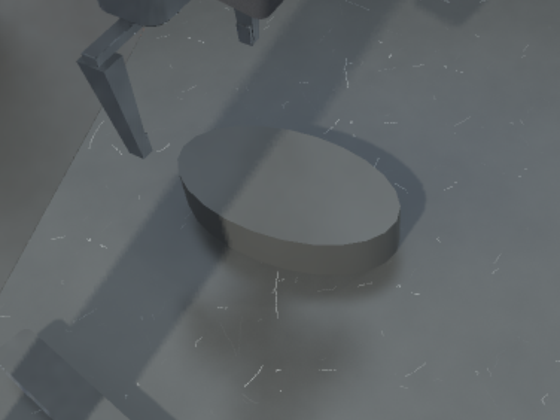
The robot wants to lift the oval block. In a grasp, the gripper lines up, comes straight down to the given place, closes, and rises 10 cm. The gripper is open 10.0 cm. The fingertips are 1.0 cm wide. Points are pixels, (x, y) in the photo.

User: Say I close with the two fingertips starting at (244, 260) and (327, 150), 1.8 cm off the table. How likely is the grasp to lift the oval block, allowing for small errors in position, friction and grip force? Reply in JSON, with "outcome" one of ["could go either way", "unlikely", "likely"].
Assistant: {"outcome": "likely"}
